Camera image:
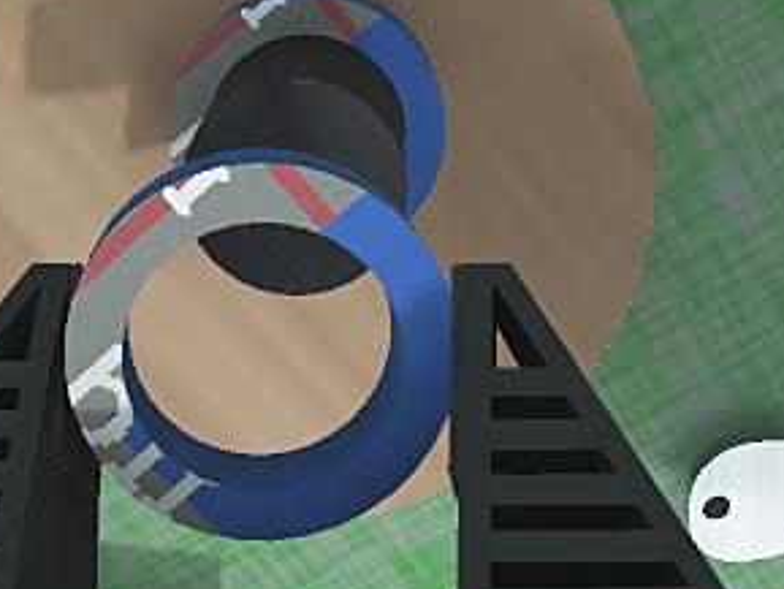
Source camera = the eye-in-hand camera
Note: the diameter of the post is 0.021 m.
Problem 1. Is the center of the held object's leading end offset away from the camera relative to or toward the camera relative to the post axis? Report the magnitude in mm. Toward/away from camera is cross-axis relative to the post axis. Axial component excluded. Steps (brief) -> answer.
Leading end at x=260, y=332, post at x=293, y=189
Gap along the axis ≈ 16.7 mm
Pushed straight on, it lands at x=275, y=258
Its miss has a component of 70.9 px away from the camera
Scale that way ≈ 10.2 px/mm
Offset = 70.9 / 10.2 = 7.0 mm
Final answer: Away, 7.0 mm

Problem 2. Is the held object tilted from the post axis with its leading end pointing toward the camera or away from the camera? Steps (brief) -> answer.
Leading end at x=260, y=332
10 mm back along its center line: x=264, y=373
If it were straight, that would be at x=249, y=388
The difference has a component of 16.8 px toward the camera
At about 12.17 px/mm, that's 16.8 / 12.17 = 1.4 mm
Its back end leans asin(1.4 / 10) = 8° that way, so its leading end points away from the camera
Final answer: Away

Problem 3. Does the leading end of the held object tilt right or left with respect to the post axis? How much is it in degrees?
Left, 5°

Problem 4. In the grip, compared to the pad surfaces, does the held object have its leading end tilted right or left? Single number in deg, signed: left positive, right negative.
14

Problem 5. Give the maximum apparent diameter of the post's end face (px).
226 px

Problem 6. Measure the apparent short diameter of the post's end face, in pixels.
215 px

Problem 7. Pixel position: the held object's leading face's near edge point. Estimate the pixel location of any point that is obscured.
x=295, y=150

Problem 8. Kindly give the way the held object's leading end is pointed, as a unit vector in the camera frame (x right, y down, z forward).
[-0.23, -0.24, 0.94]
